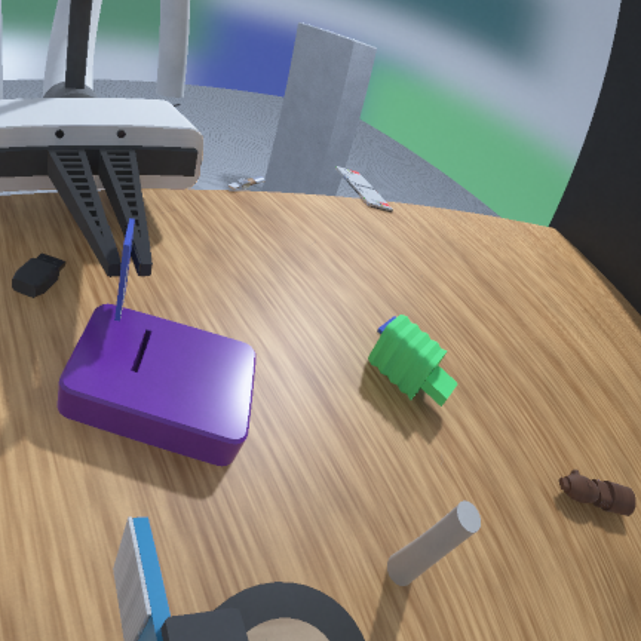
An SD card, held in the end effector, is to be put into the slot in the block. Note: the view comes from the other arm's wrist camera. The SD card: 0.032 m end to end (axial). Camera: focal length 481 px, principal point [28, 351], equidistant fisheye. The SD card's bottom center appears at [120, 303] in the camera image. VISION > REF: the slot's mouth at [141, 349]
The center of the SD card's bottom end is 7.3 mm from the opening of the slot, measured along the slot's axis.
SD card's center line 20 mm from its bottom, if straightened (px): [127, 262]
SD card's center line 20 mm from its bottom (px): [126, 259]

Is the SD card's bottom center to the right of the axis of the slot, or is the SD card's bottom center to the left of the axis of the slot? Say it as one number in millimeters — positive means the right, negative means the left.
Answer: -12

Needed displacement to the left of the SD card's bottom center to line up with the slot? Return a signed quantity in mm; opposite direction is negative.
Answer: -12

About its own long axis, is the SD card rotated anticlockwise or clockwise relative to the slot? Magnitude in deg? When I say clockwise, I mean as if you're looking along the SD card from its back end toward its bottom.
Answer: anticlockwise, 8 degrees

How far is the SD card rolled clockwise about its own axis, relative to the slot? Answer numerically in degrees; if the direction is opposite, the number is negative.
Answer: -8
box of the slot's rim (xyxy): [131, 329, 151, 372]

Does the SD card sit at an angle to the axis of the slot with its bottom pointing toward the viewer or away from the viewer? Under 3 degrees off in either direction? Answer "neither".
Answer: toward
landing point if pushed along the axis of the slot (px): [118, 317]

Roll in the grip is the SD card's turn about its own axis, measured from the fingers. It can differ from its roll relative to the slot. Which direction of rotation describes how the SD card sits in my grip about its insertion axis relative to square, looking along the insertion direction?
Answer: Clockwise

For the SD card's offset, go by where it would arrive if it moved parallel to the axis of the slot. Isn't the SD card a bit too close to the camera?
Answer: No

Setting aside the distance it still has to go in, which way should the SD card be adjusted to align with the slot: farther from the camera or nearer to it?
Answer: Nearer
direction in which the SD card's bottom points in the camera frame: [0.00, 0.77, 0.64]
